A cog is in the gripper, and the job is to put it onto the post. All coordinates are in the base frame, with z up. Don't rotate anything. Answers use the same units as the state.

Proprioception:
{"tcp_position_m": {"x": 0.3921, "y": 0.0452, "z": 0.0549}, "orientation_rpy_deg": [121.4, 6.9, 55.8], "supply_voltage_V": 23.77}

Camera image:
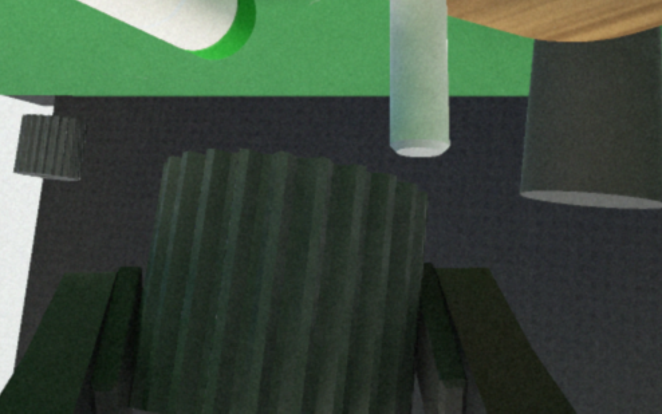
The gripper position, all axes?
{"x": 0.3921, "y": 0.0452, "z": 0.0549}

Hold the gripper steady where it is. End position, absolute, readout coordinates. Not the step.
{"x": 0.3921, "y": 0.0452, "z": 0.0549}
